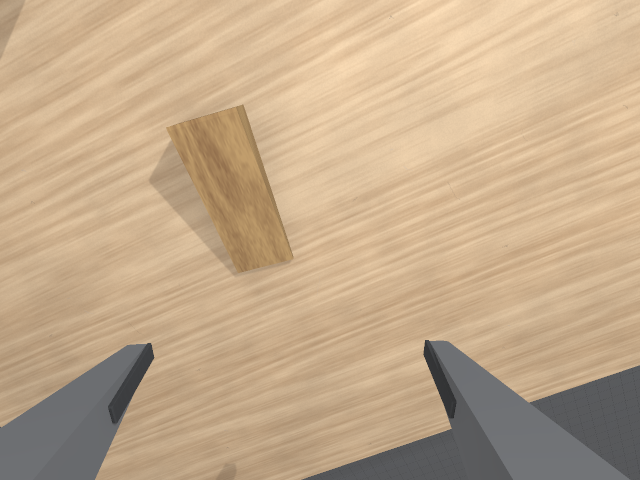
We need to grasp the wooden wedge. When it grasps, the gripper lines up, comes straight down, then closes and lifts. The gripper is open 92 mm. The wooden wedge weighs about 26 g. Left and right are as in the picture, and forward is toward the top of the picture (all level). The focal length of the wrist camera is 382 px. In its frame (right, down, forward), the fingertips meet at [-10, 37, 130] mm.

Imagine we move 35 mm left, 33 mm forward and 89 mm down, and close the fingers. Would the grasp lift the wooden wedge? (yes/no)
no

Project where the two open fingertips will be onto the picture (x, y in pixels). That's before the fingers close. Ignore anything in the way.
[139, 187] and [317, 186]

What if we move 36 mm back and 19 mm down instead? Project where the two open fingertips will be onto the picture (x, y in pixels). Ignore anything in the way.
[185, 390] and [402, 387]

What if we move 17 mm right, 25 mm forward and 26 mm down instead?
[214, 250] and [456, 248]

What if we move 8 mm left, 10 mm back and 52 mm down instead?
[180, 296] and [375, 294]

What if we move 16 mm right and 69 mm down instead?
[237, 260] and [418, 259]

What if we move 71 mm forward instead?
[107, 132] and [451, 131]

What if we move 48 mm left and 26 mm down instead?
[58, 308] and [288, 306]

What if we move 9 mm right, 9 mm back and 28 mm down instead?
[203, 324] and [424, 322]

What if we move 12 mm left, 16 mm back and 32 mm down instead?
[160, 331] and [373, 328]
